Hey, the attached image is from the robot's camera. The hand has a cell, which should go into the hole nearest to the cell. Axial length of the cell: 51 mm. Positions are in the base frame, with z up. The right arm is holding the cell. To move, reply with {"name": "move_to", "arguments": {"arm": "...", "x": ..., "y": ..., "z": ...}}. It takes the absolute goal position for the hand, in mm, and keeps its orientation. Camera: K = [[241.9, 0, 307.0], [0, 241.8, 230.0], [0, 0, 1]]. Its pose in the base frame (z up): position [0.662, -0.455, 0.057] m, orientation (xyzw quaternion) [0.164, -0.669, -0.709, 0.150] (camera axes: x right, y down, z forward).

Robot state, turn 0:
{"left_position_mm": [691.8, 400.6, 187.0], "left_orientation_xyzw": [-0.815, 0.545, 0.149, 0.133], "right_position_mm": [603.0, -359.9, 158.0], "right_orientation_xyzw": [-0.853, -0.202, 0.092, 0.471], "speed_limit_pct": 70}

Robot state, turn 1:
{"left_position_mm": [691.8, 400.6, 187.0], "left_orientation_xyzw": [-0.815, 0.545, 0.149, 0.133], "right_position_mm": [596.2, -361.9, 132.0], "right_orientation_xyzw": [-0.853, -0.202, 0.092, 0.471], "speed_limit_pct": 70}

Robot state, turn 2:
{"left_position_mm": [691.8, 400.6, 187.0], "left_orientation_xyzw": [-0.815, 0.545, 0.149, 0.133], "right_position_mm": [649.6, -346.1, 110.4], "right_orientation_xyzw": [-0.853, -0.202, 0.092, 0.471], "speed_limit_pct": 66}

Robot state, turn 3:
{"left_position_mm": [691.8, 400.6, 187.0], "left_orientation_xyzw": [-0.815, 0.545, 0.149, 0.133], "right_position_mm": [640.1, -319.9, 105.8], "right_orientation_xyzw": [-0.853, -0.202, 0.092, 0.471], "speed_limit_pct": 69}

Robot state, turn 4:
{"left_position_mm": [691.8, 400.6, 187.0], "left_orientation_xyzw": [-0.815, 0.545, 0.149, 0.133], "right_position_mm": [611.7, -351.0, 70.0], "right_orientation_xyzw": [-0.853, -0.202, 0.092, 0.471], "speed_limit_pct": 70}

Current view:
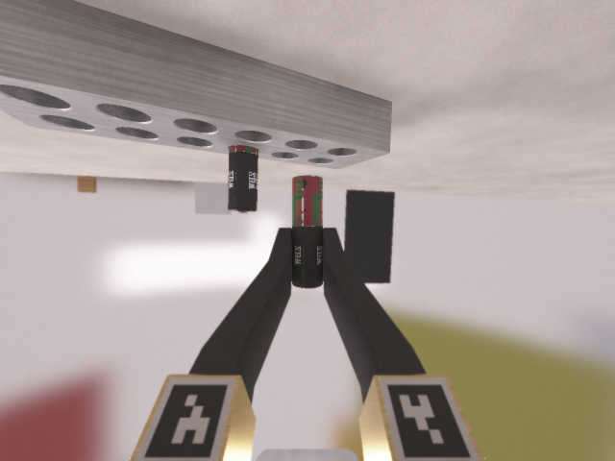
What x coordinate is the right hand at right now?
611.7
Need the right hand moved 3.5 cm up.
{"name": "move_to", "arguments": {"arm": "right", "x": 611.7, "y": -351.0, "z": 105.0}}
